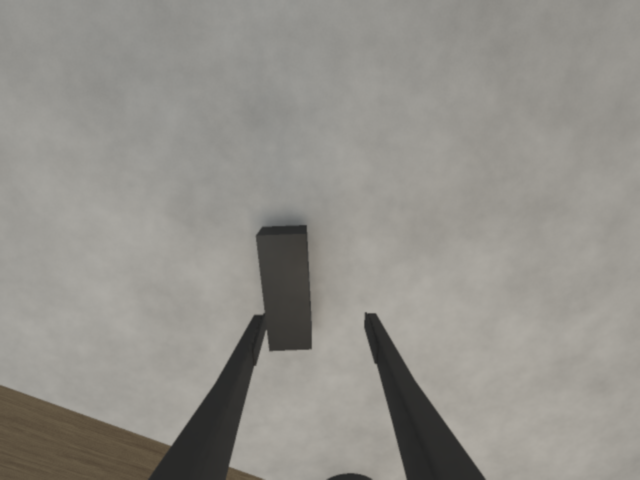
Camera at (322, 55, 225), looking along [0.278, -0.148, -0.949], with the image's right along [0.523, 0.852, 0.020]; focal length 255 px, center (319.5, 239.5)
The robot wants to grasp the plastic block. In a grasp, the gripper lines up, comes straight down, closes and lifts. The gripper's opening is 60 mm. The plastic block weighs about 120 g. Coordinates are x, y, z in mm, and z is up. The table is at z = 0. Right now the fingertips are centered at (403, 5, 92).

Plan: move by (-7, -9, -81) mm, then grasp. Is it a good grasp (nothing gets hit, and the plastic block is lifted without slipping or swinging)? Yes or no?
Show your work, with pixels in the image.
Open fingertips: (269, 264) and (335, 264)
Their height above the table: 11 mm
Way in: a finger hits the plastic block at (265, 278).
Answer: No

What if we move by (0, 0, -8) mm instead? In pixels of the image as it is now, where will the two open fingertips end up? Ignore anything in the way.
(268, 313) and (361, 312)

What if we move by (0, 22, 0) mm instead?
(296, 303) and (395, 302)

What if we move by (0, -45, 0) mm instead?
(208, 352) and (302, 351)

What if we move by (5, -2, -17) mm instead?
(272, 310) and (360, 309)

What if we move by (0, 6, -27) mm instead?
(280, 292) and (365, 292)

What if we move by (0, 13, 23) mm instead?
(278, 336) and (394, 335)

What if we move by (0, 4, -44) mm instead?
(280, 283) and (357, 282)

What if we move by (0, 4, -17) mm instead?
(275, 302) and (364, 301)
